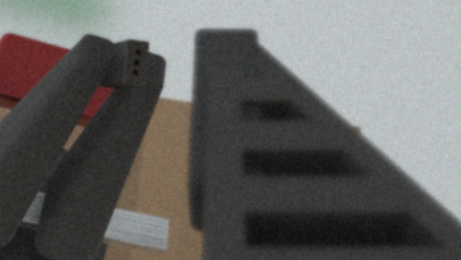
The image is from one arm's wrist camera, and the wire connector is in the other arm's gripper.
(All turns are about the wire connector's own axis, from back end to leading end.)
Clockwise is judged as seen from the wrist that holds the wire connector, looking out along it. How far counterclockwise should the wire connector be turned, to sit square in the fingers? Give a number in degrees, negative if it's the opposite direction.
+9
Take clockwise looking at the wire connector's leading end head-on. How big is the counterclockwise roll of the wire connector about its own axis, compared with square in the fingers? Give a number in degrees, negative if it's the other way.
+9
